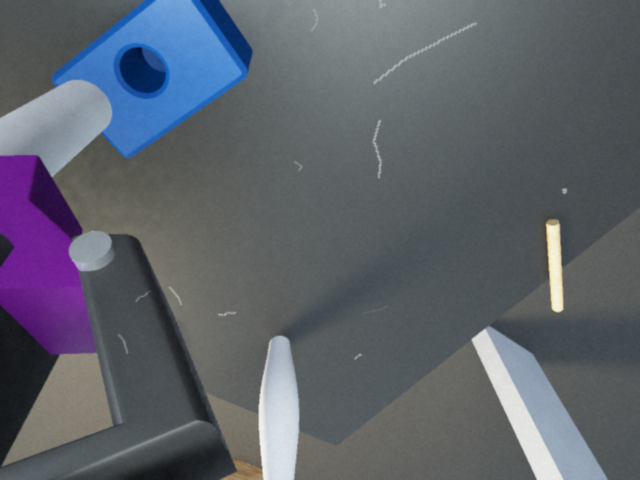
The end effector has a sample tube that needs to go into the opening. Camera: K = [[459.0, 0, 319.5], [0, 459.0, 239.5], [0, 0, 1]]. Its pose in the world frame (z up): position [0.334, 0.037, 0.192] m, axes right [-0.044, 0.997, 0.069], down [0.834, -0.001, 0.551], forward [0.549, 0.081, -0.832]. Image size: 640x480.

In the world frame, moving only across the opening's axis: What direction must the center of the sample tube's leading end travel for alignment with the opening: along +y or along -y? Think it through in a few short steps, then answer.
Move right ≈ 5.0 mm, along [-0.04, 1.00, 0.00]
Move toward the bottom of the picture ≈ 0.3 mm, along [1.00, 0.04, 0.00]
y: 5.0 × 1.0 + 0.3 × 0.04 = 5.0 mm
=> +y

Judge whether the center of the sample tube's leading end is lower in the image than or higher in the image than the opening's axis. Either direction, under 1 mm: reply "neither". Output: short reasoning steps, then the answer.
Tip at (85, 106), opening at (141, 71)
Gap along the axis ≈ 37.0 mm
Pushed straight in, it lands at (125, 71)
Its miss has a component of 0.9 px toward the top of the picture
Scale that way ≈ 3.26 px/mm
Offset = 0.9 / 3.26 = 0.3 mm
=> neither

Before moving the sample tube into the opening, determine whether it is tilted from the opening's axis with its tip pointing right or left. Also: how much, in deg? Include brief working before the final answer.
Tip at (85, 106)
30 mm back along its center line: (29, 146)
If it were straight, that would be at (32, 152)
The difference has a component of 1.3 px left
At about 5.1 px/mm, that's 1.3 / 5.1 = 0.3 mm
Its tail end leans asin(0.3 / 30) = 1° that way, so its tip points right
=> 1° right

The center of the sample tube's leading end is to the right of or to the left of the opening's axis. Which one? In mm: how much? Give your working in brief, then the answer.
Tip at (85, 106), opening at (141, 71)
Gap along the axis ≈ 37.0 mm
Pushed straight in, it lands at (125, 71)
Its miss has a component of 15.7 px left
Scale that way ≈ 3.14 px/mm
Offset = 15.7 / 3.14 = 5.0 mm
=> 5.0 mm left

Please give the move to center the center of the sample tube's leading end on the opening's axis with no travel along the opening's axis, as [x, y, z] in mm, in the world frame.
[0.1, 5.0, 0.0]

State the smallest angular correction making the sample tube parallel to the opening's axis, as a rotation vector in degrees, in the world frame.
[-1, 2, 0]

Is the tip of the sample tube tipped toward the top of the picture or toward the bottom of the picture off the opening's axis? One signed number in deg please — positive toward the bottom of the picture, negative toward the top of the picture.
2

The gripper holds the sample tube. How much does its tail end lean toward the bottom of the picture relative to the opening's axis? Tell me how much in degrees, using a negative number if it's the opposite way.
-2
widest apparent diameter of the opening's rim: 51 px
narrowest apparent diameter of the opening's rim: 42 px
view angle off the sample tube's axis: 27°
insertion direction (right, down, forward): [-0.07, -0.55, 0.83]
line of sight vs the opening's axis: 21°
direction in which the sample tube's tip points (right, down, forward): [-0.06, -0.52, 0.85]
